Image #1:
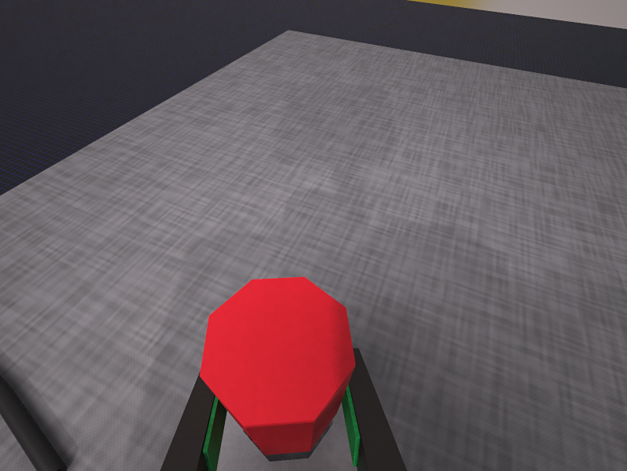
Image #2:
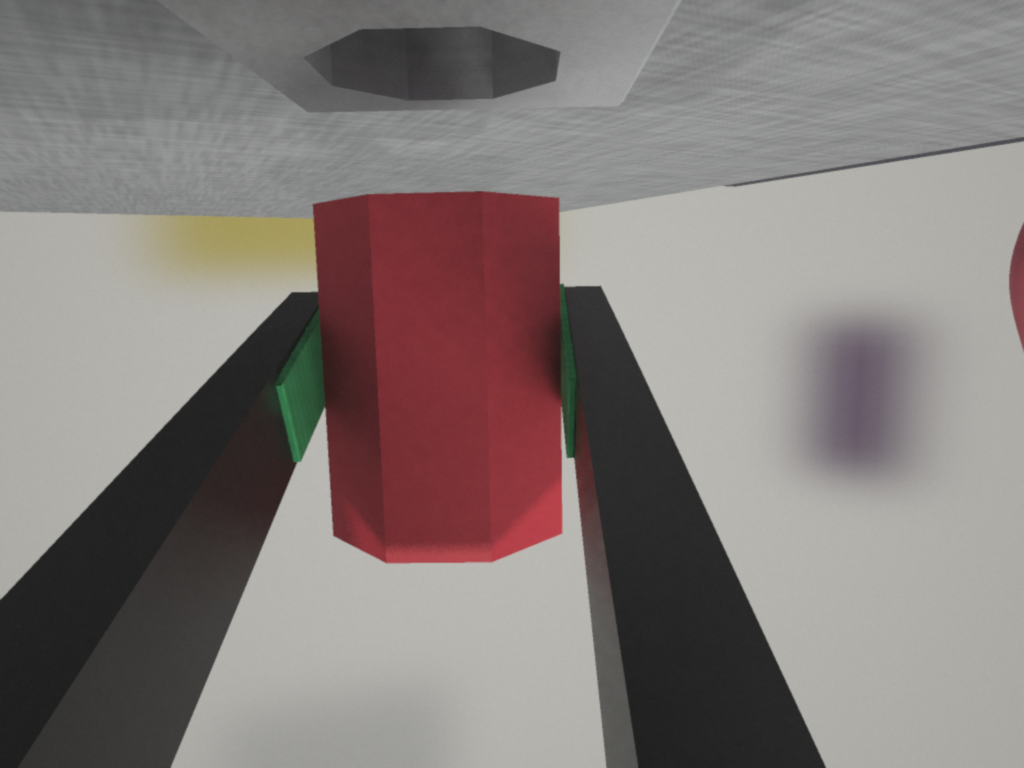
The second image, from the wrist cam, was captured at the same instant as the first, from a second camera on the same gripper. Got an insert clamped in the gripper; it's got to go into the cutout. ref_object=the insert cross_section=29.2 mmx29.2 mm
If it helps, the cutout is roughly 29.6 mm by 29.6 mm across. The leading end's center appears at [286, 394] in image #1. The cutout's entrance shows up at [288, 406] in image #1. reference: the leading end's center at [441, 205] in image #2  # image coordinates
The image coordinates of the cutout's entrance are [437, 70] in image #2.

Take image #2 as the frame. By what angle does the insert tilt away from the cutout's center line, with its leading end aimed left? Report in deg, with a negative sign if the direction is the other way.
0
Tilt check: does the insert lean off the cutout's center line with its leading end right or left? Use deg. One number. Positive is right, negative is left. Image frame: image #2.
0
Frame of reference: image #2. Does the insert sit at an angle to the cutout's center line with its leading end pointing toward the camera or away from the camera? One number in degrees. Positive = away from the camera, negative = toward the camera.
0
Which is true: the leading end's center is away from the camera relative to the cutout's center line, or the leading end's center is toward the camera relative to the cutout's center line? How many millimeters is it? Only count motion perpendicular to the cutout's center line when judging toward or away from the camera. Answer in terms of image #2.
Toward, 0.2 mm
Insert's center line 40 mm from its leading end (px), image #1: [279, 341]
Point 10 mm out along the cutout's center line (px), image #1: [287, 399]
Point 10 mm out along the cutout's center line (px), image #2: [440, 154]
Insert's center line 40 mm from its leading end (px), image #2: [451, 508]
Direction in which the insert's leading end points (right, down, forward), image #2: [-0.02, -0.99, -0.15]
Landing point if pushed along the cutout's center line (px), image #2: [437, 69]
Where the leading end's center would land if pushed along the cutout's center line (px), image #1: [288, 407]
